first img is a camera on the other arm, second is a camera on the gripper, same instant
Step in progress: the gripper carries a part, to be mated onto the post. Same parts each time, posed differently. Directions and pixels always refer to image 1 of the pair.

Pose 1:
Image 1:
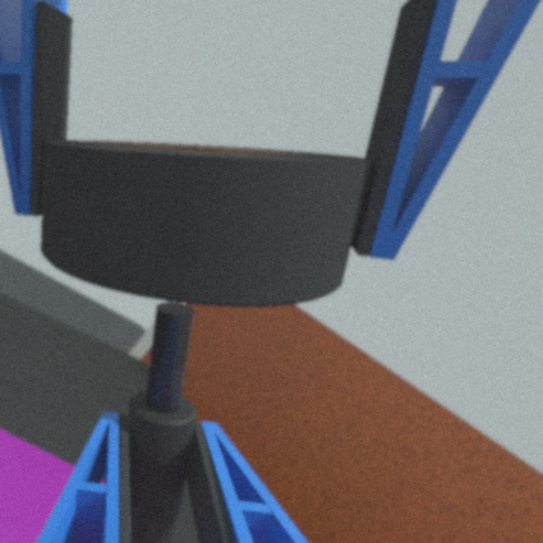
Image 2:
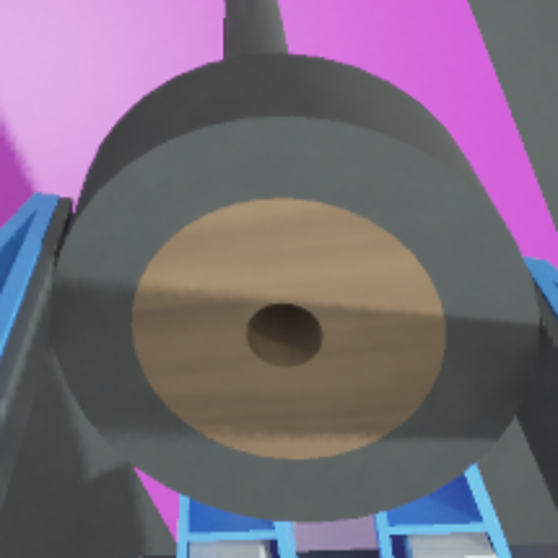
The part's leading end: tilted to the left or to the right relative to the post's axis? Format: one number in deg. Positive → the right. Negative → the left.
0

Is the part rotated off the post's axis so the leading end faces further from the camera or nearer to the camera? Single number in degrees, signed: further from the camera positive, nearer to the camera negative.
0

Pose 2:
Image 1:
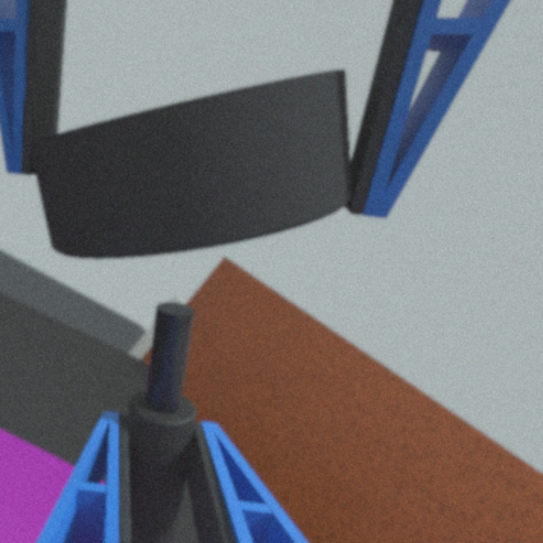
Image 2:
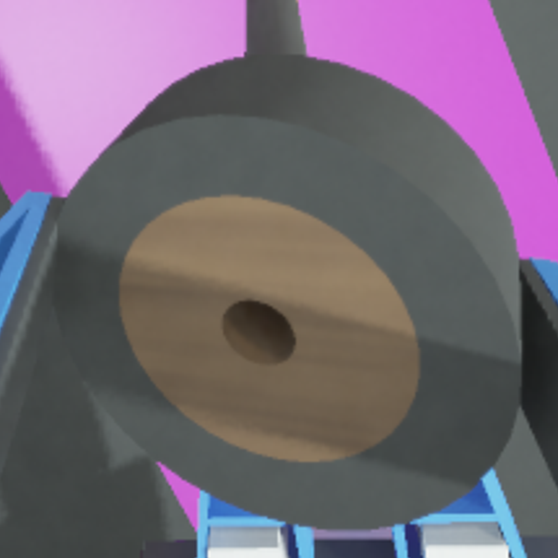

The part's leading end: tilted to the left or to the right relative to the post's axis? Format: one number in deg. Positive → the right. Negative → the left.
15
